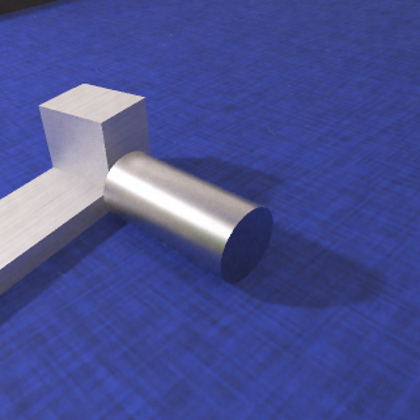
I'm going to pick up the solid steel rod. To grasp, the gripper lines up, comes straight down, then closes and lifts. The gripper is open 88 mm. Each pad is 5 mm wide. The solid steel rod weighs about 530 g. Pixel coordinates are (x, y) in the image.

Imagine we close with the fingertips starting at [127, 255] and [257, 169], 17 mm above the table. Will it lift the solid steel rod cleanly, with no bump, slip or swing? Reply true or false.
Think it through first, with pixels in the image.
Way in: clear.
The fingers overlap it by 18 mm from their tips.
Width at the pads: 33 mm
Once gripped, the pads press on it head-on.
Weight: about 530 g
Center of mass: [183, 211], 3 mm horizontally from the middle of where it's gripped
The pads can hold that.
Answer: true
